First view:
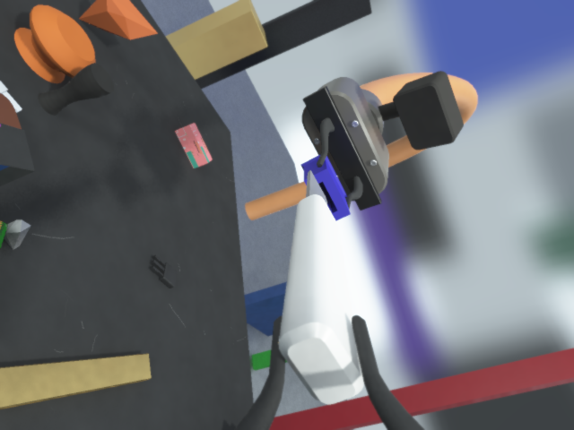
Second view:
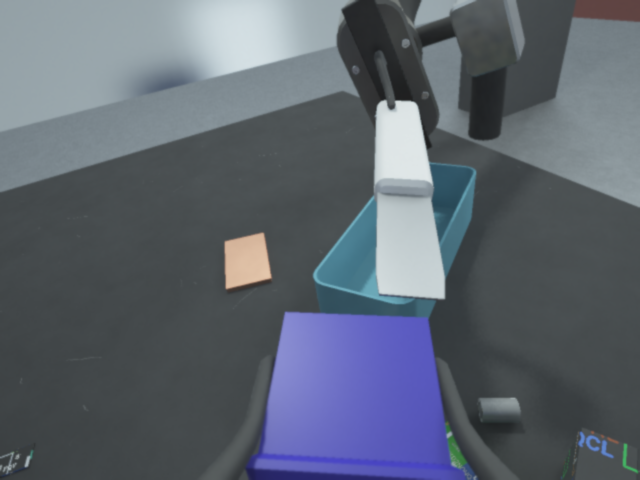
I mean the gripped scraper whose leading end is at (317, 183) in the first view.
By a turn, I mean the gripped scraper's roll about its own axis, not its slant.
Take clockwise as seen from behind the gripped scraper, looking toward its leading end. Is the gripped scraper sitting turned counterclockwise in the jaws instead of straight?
yes
